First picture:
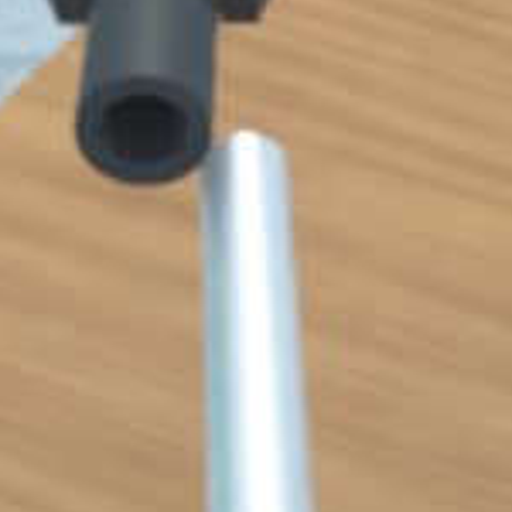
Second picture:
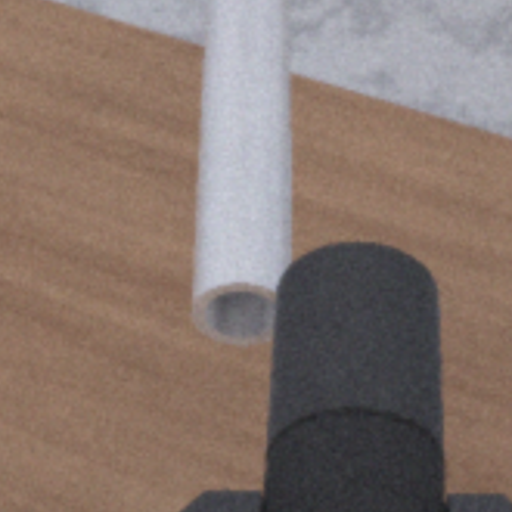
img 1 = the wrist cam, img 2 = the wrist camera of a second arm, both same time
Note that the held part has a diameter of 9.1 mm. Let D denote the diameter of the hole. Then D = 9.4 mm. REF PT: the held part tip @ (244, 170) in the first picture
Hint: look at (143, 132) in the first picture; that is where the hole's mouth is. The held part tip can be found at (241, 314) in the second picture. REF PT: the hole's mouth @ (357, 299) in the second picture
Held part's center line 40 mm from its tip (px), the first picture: (257, 427)
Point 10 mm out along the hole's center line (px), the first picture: (137, 192)
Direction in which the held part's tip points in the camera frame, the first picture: [-0.02, -0.62, 0.78]
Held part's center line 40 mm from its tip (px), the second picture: (248, 24)
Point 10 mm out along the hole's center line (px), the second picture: (358, 221)
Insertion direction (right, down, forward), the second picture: [-0.02, 0.61, -0.79]
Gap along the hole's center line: 2 mm
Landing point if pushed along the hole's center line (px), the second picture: (240, 327)
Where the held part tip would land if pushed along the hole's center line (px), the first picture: (245, 161)
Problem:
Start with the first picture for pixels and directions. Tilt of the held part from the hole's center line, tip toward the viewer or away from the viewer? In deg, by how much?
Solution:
Away, 4°
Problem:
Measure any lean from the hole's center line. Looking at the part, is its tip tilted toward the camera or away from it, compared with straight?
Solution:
away
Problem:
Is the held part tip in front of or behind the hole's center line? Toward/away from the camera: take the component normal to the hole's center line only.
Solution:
Behind
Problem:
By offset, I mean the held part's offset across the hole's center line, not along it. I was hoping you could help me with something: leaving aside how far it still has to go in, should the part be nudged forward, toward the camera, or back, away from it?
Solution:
forward
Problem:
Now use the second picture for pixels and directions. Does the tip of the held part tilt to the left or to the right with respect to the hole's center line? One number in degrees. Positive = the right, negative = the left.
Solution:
2
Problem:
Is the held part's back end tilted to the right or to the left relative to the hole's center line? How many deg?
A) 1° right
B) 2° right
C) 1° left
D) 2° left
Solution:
D
